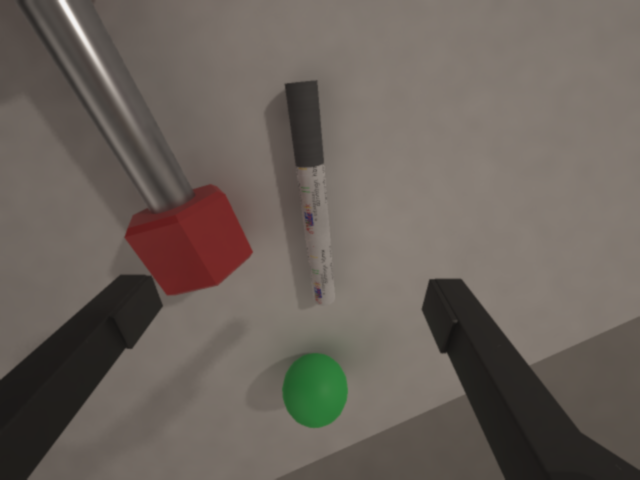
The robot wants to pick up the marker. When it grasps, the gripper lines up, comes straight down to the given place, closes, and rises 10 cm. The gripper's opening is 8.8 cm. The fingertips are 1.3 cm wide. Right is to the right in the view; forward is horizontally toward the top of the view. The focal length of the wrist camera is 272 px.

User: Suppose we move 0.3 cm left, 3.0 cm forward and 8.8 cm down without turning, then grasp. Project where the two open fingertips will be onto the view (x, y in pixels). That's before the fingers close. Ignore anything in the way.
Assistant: (221, 144) and (379, 146)

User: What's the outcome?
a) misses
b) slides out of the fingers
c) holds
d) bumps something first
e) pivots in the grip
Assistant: c
